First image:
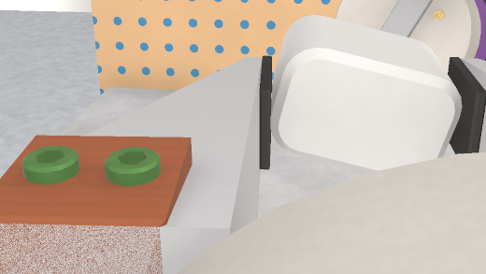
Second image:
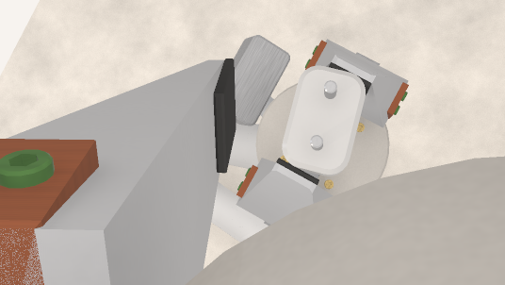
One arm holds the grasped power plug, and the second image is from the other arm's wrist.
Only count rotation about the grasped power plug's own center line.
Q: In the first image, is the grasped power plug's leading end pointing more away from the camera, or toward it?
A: away
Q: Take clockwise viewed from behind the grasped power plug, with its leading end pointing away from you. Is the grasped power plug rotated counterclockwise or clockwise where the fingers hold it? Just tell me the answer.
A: clockwise
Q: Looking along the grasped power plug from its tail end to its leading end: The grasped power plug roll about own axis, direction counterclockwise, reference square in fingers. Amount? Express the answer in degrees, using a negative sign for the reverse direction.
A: -14
